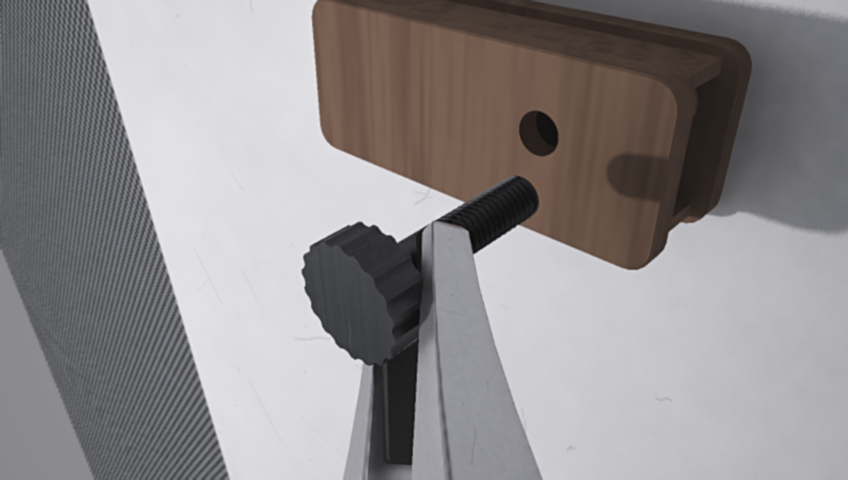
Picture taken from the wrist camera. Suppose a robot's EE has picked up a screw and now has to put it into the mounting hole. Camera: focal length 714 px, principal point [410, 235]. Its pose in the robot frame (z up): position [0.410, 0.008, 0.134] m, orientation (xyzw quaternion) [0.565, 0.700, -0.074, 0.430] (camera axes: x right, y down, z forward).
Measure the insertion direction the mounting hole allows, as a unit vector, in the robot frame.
[0.00, 0.00, -1.00]

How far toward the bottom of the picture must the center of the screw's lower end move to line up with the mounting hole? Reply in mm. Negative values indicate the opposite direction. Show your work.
Tip at [521, 196], mounting hole at [538, 133]
Gap along the axis ≈ 13.9 mm
Pushed straight in, it lands at [565, 169]
Its miss has a component of 44.7 px toward the bottom of the picture
Scale that way ≈ 5.44 px/mm
Offset = 44.7 / 5.44 = 8.2 mm
Answer: -8.2

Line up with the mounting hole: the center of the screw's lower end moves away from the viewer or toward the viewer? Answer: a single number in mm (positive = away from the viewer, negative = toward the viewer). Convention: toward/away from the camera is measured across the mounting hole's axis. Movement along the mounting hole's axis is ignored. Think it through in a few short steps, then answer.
Tip at [521, 196], mounting hole at [538, 133]
Gap along the axis ≈ 13.9 mm
Pushed straight in, it lands at [565, 169]
Its miss has a component of 6.9 px toward the viewer
Scale that way ≈ 4.35 px/mm
Offset = 6.9 / 4.35 = 1.6 mm
Answer: 1.6

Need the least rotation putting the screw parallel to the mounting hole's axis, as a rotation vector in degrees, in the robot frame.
[-1, -2, 0]

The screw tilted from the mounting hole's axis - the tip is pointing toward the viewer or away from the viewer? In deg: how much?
2° toward

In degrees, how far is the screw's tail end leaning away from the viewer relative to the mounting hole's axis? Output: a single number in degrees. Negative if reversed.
2

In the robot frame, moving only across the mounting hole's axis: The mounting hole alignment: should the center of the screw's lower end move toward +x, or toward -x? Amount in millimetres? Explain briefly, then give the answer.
Move toward the bottom of the picture ≈ -8.2 mm, along [0.76, 0.65, 0.00]
Move away from the viewer ≈ 1.6 mm, along [0.65, -0.76, 0.00]
x: -8.2 × 0.76 + 1.6 × 0.65 = -5.2 mm
Answer: 5.2 mm -x
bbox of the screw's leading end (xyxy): [503, 175, 539, 216]
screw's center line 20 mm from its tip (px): [443, 244]
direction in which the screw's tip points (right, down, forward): [0.69, -0.41, 0.60]
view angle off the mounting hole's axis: 39°
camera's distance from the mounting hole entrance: 13.5 cm
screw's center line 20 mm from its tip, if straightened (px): [444, 241]
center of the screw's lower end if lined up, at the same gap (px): [492, 157]
